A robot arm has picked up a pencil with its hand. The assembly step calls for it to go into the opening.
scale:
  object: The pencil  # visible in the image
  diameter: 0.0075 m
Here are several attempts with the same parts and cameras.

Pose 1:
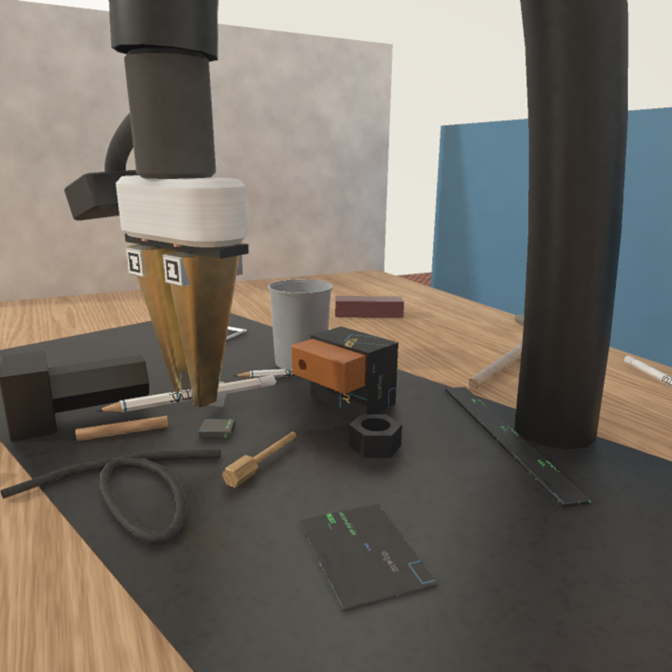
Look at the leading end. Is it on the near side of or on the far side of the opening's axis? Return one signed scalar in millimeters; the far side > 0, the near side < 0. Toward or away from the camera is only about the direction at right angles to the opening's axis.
-7.2
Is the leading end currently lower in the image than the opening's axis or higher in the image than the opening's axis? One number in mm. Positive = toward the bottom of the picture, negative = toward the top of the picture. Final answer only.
3.8
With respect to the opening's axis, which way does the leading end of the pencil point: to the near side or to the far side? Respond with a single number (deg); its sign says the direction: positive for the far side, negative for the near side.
-14

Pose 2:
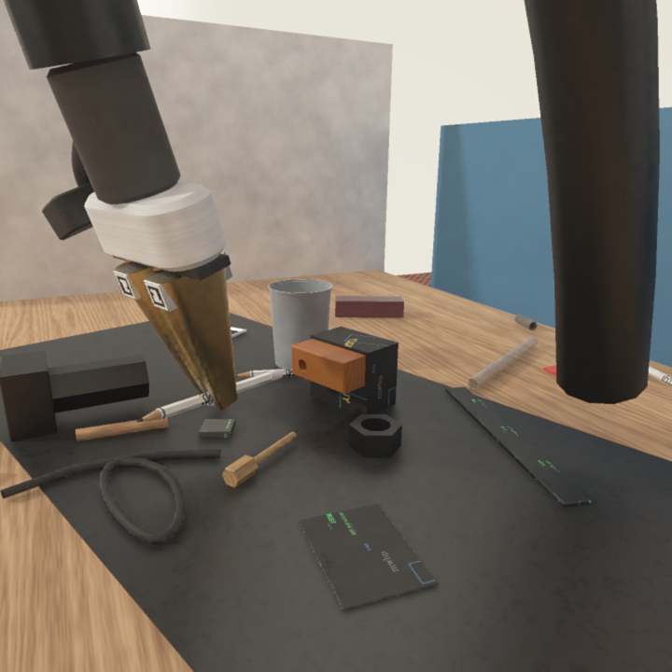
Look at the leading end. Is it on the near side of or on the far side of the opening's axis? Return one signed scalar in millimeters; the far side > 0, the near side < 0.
1.7
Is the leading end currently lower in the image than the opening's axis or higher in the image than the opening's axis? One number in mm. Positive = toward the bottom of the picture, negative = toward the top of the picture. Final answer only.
0.5
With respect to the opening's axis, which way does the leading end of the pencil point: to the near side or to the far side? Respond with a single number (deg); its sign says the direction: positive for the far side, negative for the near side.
5

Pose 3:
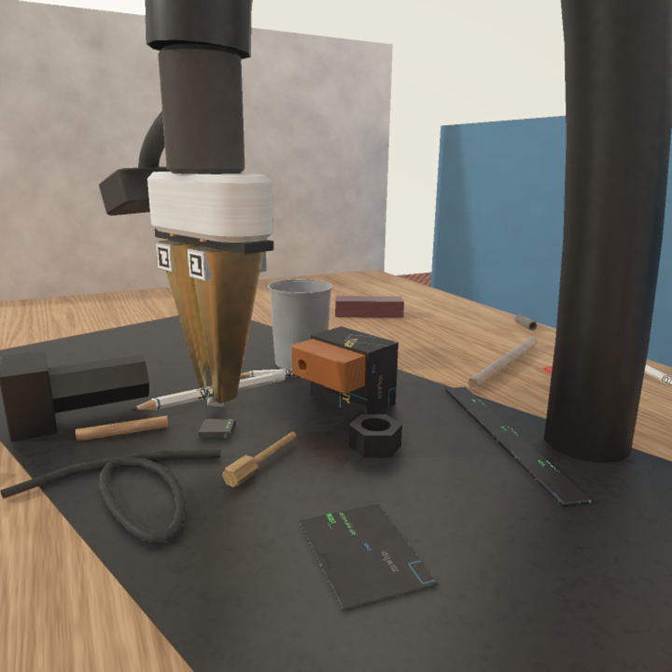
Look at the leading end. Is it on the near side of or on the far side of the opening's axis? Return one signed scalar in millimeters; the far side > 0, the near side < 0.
-0.8
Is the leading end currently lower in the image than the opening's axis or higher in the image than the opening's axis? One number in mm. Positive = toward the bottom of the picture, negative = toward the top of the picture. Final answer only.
2.9
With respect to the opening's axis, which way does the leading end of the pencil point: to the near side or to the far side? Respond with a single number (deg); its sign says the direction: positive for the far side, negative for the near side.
3

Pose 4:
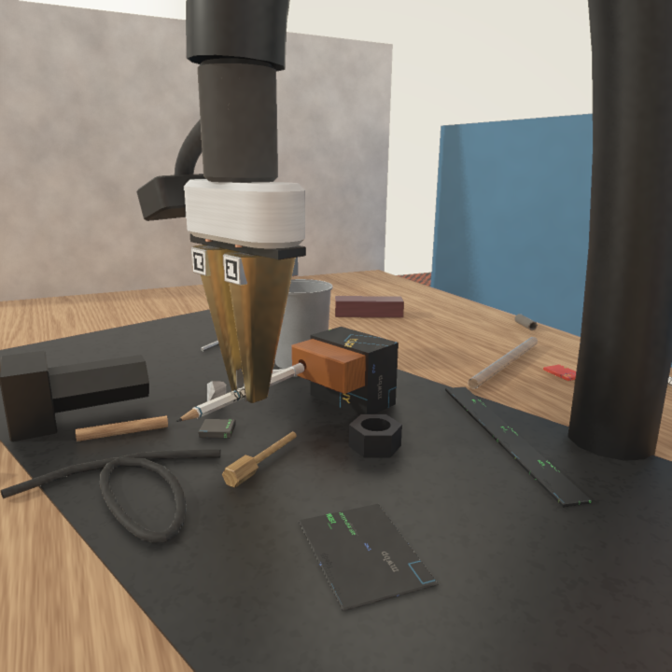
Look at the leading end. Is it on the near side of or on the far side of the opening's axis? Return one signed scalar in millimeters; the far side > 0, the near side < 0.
1.0
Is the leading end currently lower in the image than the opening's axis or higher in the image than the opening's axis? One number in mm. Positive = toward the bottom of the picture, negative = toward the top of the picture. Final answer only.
1.4
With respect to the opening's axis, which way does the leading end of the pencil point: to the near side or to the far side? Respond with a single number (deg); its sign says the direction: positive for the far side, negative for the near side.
7

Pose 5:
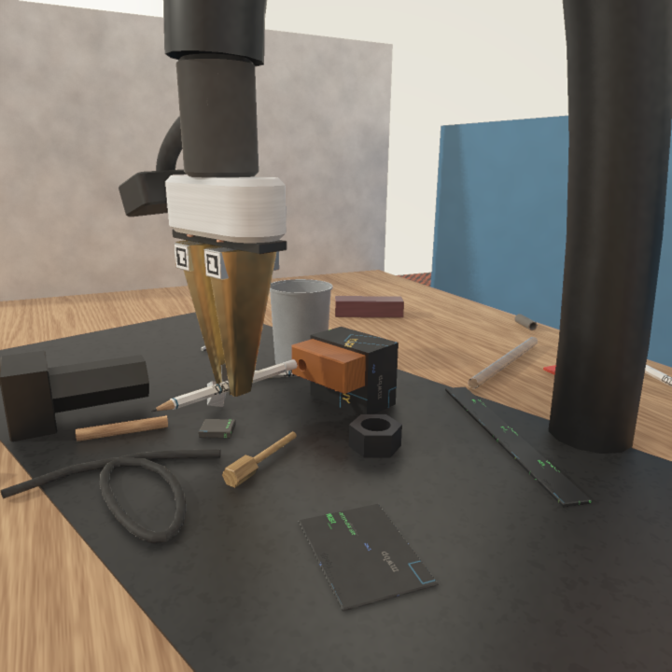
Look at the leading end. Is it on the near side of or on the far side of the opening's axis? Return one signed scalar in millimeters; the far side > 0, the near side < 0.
1.6
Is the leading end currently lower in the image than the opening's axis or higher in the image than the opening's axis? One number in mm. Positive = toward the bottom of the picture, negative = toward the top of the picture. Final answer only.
-2.9
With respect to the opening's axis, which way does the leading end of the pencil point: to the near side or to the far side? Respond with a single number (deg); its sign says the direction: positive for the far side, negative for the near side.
-1

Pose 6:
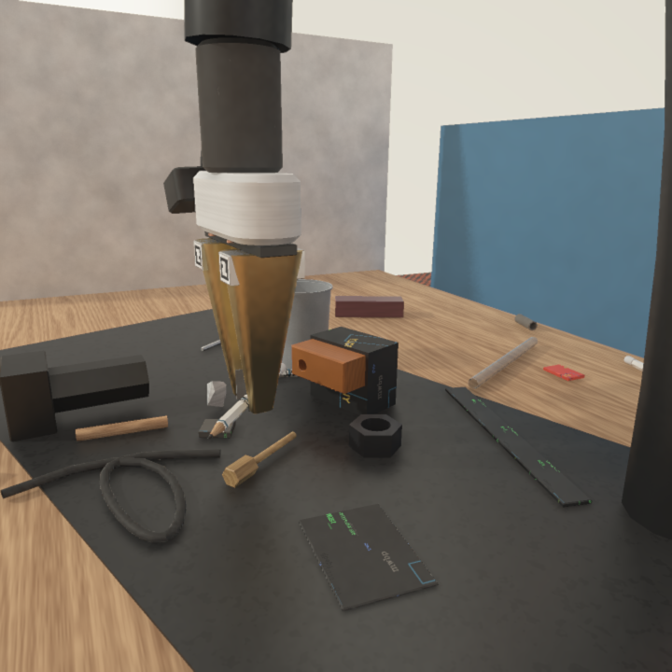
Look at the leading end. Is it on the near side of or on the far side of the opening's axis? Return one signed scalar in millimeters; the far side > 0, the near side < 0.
-1.4
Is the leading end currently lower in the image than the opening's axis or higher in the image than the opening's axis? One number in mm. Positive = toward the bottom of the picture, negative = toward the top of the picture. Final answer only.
-3.8
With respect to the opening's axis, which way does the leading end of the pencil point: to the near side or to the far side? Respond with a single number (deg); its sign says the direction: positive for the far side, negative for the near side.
27

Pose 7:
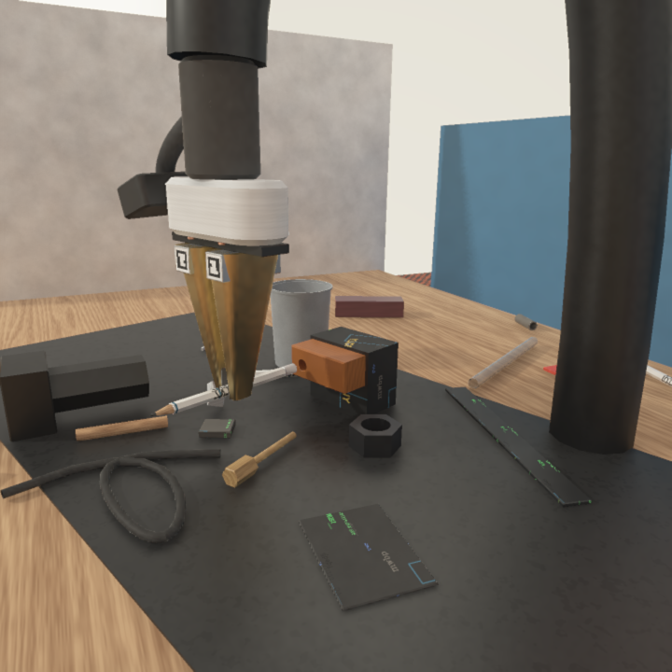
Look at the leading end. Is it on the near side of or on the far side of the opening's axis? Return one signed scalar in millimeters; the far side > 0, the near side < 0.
0.0
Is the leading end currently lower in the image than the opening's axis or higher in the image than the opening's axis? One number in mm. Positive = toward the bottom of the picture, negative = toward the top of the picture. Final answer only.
0.0
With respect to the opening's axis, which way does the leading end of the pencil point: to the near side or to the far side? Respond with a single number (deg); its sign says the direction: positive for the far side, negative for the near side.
0
